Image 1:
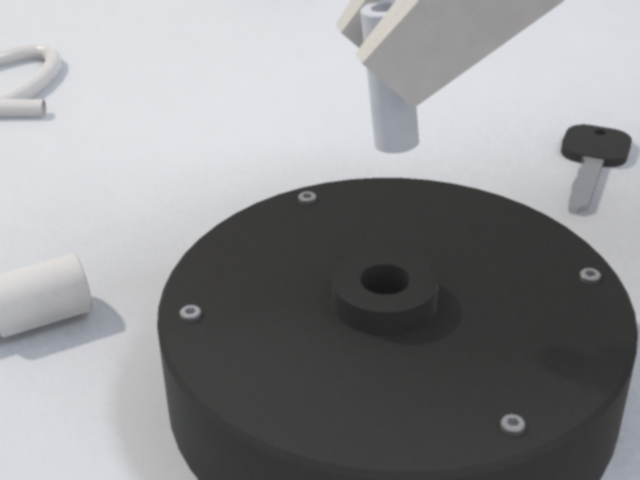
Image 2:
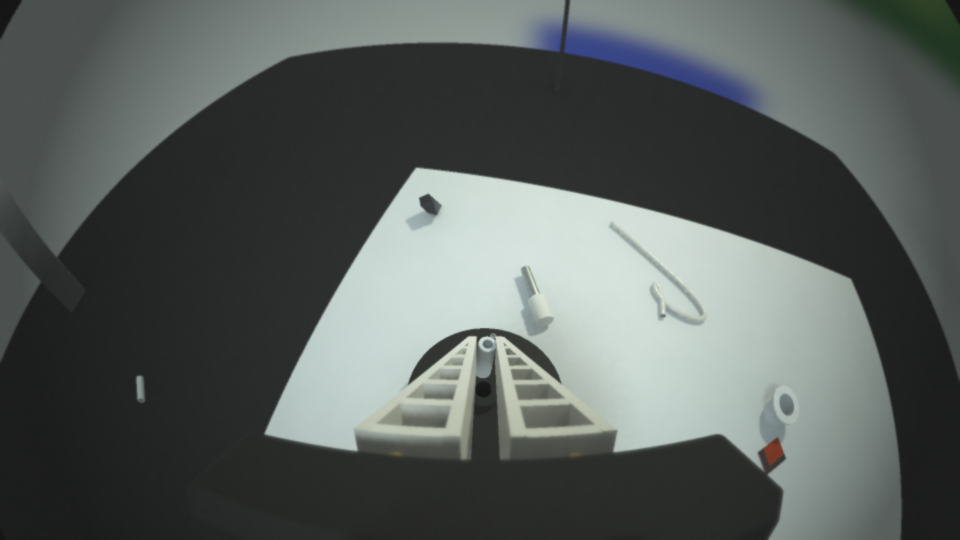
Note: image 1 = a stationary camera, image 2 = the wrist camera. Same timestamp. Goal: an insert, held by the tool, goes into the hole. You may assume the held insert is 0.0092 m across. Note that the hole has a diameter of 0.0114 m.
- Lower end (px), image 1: (396, 143)
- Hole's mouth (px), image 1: (385, 279)
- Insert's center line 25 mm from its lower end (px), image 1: (386, 25)
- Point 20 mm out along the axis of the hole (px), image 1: (387, 203)
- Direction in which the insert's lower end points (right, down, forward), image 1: [0.12, 0.85, 0.52]
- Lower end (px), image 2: (482, 370)
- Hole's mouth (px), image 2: (483, 389)
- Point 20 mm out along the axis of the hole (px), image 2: (483, 378)
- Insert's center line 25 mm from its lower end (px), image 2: (486, 347)
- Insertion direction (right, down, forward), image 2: [-0.01, 0.61, 0.79]
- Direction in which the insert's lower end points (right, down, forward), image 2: [-0.09, 0.68, 0.73]
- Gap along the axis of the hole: 35.0 mm
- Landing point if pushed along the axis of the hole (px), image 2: (481, 391)
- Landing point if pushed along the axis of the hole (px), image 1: (392, 280)
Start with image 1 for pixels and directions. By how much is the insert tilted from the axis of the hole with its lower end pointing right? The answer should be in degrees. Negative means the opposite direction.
6
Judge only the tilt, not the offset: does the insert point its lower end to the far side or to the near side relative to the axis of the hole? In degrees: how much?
Near side, 3 deg
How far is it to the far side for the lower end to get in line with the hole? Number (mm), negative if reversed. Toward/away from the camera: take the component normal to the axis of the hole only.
0.4
